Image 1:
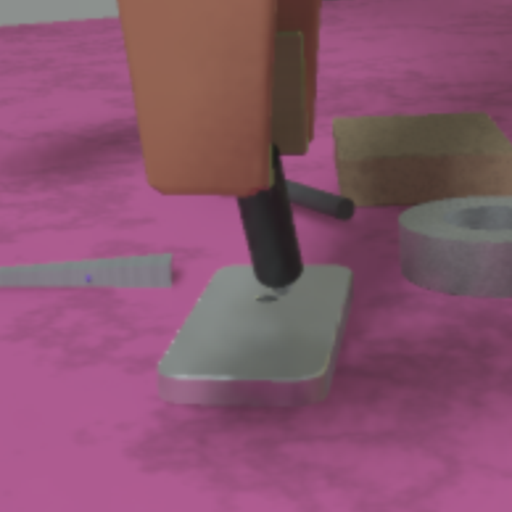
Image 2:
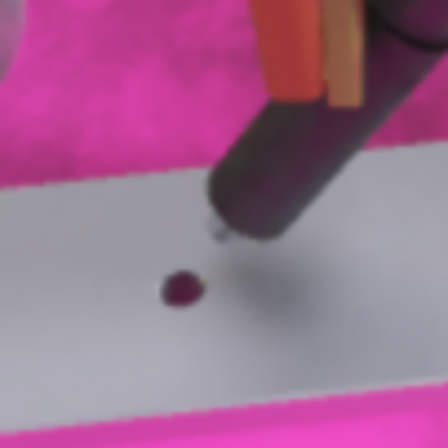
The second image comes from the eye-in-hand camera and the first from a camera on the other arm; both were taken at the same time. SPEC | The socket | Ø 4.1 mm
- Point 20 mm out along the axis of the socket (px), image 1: (261, 190)
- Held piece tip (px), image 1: (282, 287)
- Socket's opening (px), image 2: (181, 288)
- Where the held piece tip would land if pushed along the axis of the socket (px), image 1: (283, 305)

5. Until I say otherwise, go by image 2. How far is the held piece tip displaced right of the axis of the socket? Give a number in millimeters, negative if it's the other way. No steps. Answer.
+5

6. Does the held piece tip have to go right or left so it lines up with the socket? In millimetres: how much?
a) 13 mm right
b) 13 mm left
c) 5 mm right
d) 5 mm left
d
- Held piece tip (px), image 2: (224, 228)
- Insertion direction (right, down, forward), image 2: [0.03, 0.68, 0.73]
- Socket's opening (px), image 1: (266, 298)
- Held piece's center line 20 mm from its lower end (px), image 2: (333, 102)

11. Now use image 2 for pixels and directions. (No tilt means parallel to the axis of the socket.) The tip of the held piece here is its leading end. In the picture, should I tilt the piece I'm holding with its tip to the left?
No

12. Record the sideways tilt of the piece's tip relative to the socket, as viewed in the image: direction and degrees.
Left, 33°
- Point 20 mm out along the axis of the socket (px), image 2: (151, 148)
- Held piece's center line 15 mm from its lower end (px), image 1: (270, 230)
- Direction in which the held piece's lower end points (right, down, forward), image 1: [0.20, 0.77, 0.61]

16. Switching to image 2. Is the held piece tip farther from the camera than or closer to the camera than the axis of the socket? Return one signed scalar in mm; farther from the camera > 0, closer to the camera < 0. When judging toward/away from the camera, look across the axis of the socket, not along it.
+3

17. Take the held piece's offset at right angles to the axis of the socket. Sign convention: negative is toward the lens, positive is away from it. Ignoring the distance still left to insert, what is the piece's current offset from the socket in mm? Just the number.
3
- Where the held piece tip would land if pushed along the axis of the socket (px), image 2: (228, 251)
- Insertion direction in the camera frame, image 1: [0.05, 0.99, 0.10]
